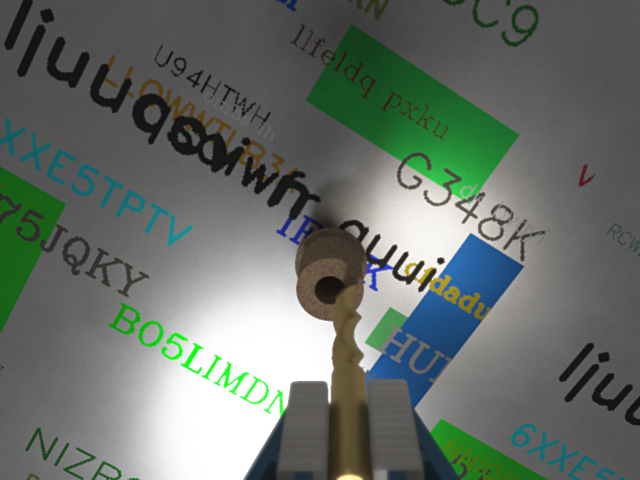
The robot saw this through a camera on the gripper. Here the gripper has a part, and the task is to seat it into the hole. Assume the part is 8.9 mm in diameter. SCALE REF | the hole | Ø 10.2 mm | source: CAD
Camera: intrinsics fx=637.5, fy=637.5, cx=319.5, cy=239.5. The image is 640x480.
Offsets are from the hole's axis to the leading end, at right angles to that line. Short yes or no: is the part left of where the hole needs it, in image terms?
No

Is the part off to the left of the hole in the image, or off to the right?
It's off to the right.

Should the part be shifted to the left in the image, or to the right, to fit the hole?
It should be shifted to the left.

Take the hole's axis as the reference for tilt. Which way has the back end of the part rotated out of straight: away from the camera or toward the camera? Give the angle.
Away from the camera, 2°
